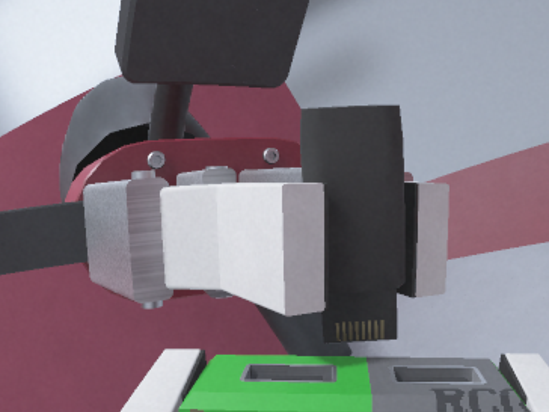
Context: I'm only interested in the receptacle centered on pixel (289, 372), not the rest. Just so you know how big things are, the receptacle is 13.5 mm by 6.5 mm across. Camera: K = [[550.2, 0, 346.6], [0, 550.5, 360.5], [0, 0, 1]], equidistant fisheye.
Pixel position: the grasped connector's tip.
(359, 335)

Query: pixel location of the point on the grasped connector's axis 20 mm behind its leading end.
(355, 226)

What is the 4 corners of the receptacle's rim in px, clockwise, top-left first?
(250, 365), (332, 366), (332, 381), (244, 379)

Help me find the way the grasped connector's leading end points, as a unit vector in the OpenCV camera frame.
[0.04, 0.88, 0.46]

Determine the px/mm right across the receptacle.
6.3

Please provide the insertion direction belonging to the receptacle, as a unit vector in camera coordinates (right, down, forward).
[-0.02, 0.94, 0.33]

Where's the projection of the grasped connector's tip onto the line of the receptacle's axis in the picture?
(289, 360)

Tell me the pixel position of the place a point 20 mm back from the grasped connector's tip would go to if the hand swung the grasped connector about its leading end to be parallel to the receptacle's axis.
(362, 223)

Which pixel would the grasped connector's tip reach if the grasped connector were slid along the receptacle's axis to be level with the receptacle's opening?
(359, 346)

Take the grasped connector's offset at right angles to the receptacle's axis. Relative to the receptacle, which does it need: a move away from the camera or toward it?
toward

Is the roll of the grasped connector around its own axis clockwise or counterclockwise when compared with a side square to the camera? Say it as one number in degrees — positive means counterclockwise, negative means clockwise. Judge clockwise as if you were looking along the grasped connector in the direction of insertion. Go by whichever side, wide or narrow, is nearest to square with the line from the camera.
3.1

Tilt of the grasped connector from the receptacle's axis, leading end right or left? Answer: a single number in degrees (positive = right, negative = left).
3.8

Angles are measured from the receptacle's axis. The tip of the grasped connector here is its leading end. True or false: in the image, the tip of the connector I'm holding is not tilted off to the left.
True

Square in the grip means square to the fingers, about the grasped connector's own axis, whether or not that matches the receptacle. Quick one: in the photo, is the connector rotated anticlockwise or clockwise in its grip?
It's rotated clockwise in its grip.

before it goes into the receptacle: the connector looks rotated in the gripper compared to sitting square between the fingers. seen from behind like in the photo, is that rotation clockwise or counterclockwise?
clockwise

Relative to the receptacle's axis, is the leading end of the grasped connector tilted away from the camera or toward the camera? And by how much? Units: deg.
8.2° away

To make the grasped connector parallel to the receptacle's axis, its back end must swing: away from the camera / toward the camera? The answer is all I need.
away
